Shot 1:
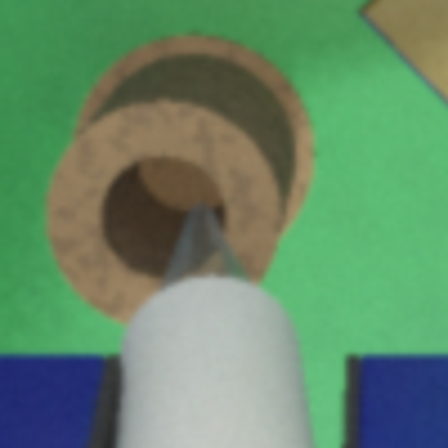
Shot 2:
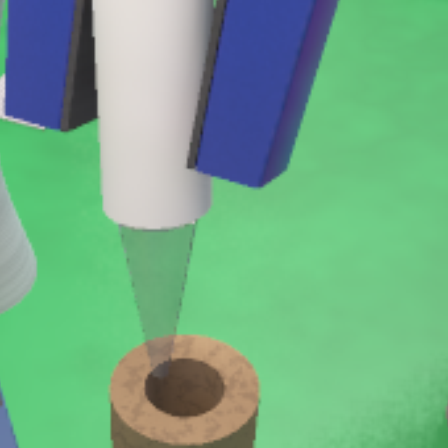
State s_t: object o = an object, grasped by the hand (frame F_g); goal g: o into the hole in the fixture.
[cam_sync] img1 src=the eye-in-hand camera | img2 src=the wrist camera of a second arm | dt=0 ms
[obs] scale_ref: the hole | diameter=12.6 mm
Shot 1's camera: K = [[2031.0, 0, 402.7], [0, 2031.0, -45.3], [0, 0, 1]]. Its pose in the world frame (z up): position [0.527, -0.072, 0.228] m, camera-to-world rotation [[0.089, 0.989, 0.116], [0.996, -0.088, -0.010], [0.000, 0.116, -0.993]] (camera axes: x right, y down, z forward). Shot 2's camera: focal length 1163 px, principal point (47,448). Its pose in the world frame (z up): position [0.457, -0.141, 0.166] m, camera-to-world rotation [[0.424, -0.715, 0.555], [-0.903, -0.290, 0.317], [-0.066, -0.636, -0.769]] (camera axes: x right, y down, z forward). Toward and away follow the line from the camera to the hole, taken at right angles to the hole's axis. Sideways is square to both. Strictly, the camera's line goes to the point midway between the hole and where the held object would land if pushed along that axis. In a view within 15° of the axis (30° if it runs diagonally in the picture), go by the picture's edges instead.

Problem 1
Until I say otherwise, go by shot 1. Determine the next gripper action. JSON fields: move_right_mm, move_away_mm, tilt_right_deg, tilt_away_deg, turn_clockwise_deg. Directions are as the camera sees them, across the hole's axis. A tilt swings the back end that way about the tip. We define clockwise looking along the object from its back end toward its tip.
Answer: {"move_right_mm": -3.3, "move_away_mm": 2.2, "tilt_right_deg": -11, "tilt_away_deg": -7, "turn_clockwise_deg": 0}
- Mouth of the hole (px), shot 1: (163,217)
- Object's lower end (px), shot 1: (201,215)
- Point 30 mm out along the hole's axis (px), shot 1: (122,304)
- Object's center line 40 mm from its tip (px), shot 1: (214,425)
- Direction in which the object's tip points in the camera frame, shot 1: [-0.12, -0.30, 0.95]
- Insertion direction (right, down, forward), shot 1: [0.00, -0.12, 0.99]
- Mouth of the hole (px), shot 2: (184,387)
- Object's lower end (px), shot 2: (160,373)
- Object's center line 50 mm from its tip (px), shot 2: (154,55)
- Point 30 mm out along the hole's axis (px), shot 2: (189,238)
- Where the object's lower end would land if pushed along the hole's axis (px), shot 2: (160,381)
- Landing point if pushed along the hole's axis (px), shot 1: (203,210)
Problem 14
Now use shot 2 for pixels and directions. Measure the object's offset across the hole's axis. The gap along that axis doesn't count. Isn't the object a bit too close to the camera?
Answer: No
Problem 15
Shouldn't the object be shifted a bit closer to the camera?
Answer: Yes
